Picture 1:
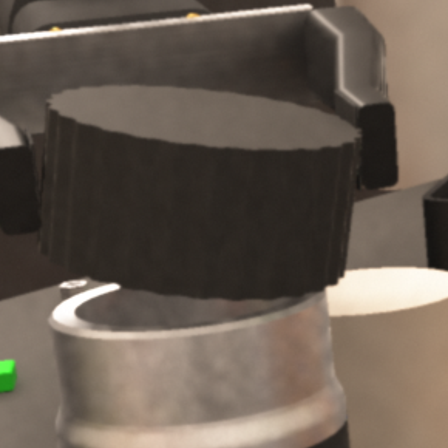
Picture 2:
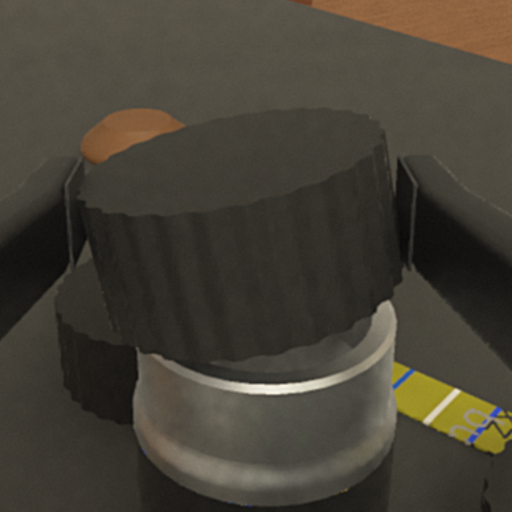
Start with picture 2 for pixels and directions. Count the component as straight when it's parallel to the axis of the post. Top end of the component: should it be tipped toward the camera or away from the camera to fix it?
toward

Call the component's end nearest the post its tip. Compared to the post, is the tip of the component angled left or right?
Right.

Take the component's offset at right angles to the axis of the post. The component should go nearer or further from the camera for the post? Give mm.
Further, 2.9 mm.

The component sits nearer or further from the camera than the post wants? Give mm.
Nearer, 2.9 mm.

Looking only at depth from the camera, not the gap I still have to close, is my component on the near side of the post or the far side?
It's on the near side.

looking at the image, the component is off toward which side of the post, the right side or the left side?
the left side
